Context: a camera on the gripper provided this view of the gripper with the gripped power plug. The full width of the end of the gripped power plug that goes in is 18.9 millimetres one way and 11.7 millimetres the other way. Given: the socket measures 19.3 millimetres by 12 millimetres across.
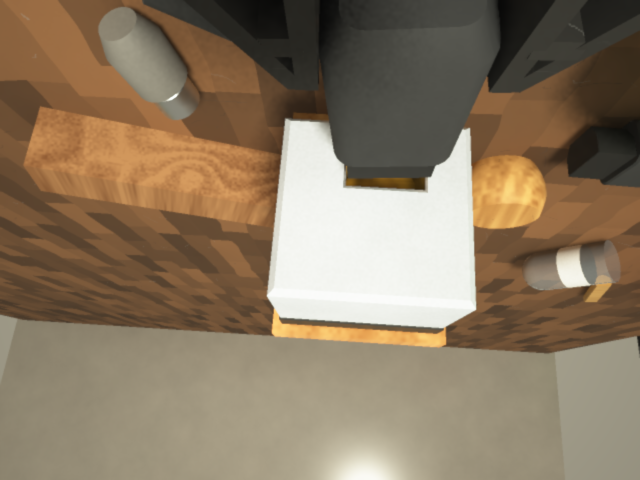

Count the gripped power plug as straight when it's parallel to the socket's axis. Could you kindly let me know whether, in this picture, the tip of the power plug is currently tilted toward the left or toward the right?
The tip is tilted toward the right.
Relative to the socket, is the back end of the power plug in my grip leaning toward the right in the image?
No
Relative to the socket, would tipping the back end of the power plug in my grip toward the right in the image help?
Yes
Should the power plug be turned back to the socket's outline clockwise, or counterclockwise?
clockwise
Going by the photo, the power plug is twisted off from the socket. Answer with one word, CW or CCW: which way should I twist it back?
CW
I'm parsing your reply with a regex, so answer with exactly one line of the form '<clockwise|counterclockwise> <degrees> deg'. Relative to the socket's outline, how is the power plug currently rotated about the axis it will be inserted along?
counterclockwise 2 deg
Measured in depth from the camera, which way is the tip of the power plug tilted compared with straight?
Away from the camera
